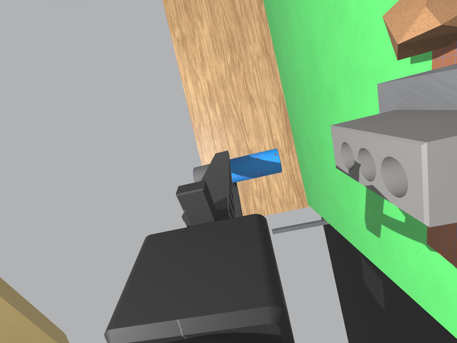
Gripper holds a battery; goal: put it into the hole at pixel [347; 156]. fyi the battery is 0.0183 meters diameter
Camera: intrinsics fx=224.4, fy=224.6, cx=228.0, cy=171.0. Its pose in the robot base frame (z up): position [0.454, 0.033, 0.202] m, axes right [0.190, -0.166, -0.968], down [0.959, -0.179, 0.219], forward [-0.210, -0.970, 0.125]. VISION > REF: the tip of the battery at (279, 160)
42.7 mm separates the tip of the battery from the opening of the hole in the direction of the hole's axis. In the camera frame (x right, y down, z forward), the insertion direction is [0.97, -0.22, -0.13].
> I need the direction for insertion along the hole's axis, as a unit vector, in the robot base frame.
[0.00, 0.00, -1.00]
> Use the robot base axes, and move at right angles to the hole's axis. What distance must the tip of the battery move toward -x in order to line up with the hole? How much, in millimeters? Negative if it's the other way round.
-10.0
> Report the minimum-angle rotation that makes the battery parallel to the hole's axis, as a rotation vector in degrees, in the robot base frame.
[0, 0, 0]
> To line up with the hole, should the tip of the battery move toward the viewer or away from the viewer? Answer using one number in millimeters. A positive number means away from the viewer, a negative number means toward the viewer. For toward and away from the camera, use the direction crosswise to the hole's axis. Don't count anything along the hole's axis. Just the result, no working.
-12.7
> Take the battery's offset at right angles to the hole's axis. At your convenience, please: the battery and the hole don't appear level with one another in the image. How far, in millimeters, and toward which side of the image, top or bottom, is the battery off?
Toward the top, 7.7 mm
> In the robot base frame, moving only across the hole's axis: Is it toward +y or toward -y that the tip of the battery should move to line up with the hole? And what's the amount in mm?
11.1 mm +y
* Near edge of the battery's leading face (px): (280, 159)
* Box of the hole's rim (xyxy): [341, 142, 354, 170]
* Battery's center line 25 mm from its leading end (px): (246, 167)
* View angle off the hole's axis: 69 degrees
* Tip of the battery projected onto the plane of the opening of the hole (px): (337, 146)
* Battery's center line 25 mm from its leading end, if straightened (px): (246, 167)
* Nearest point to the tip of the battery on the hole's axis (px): (283, 170)
